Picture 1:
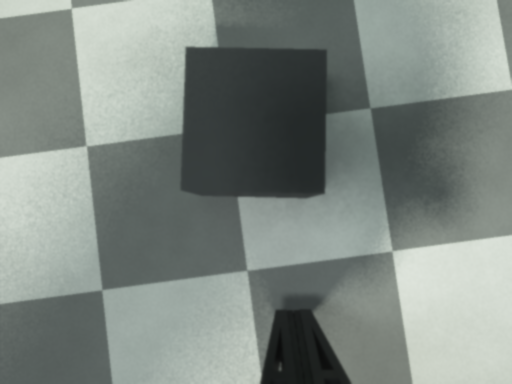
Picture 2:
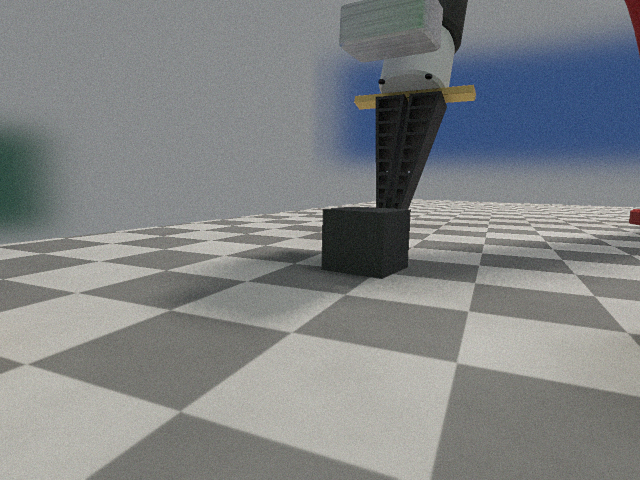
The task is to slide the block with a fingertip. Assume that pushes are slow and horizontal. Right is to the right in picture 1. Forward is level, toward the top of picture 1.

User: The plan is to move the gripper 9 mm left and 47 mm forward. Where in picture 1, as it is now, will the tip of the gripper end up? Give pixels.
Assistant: (261, 172)

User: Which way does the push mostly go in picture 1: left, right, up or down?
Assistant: up

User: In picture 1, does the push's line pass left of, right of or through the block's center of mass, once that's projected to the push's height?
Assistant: Through it

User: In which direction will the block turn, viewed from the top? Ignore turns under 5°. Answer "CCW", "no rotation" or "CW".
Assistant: no rotation
